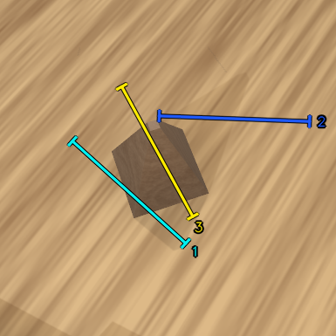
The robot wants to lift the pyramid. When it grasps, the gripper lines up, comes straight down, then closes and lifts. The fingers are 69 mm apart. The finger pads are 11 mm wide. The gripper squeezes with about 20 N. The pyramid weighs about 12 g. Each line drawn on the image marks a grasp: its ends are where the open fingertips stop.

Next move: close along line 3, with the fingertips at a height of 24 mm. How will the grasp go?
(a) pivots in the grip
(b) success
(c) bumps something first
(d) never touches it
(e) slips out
b
